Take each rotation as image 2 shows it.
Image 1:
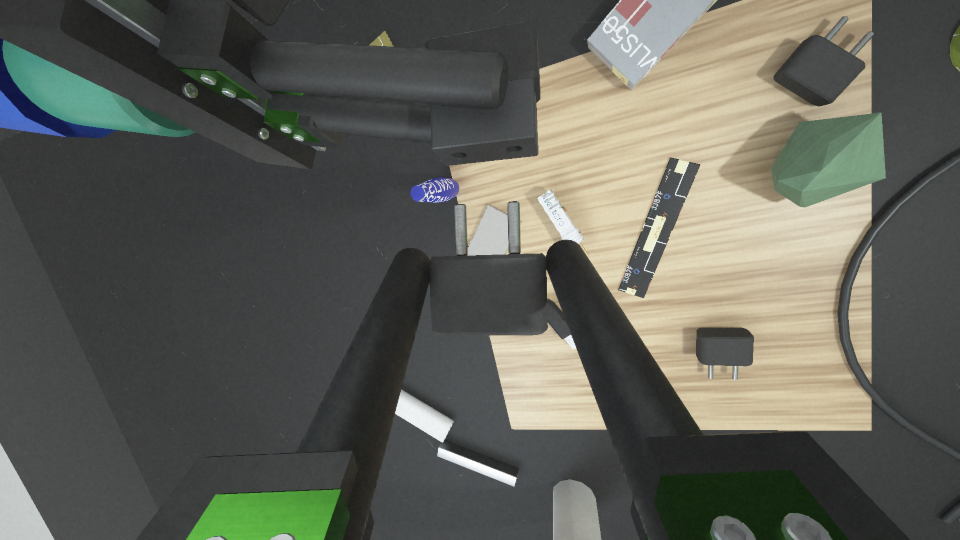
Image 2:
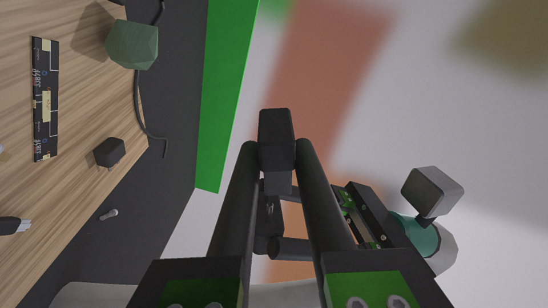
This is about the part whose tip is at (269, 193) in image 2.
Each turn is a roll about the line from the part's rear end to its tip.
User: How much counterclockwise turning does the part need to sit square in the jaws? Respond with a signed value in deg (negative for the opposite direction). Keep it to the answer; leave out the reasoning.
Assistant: 6
